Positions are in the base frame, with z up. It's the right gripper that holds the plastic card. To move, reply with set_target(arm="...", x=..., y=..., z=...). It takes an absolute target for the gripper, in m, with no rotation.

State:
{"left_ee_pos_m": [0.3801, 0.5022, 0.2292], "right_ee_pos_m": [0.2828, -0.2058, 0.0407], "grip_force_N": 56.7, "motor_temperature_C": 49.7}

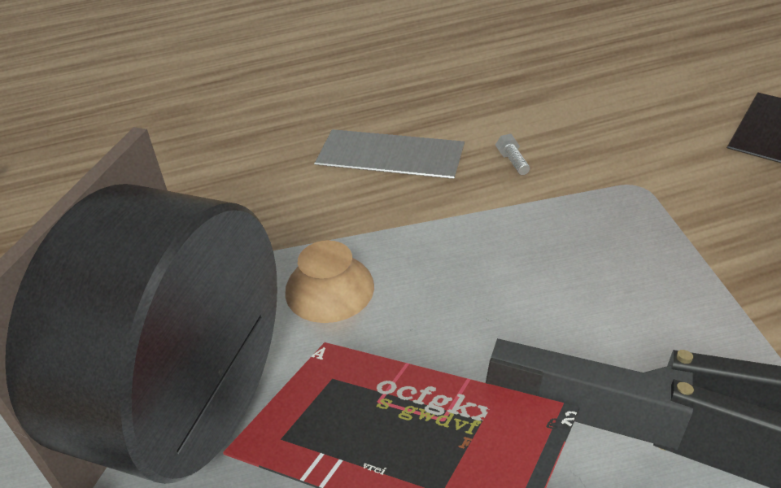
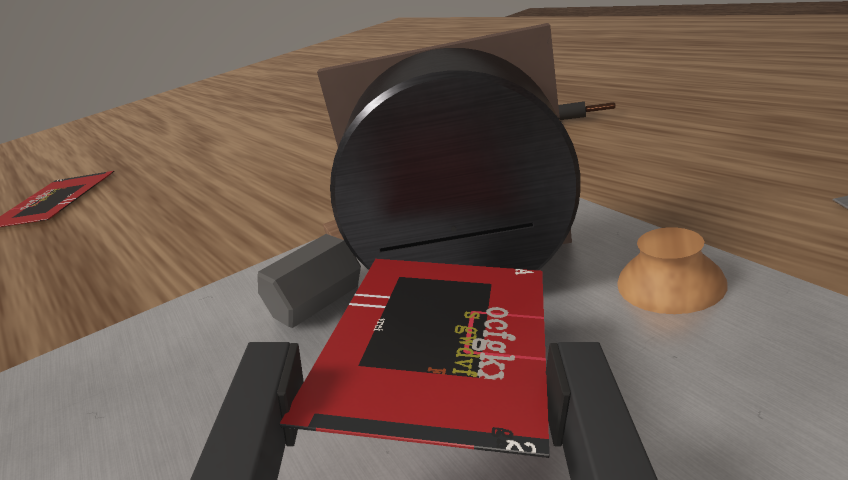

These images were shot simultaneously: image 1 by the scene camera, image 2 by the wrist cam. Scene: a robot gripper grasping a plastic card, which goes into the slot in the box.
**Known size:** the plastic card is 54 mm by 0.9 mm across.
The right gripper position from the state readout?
[0.2828, -0.2058, 0.0407]
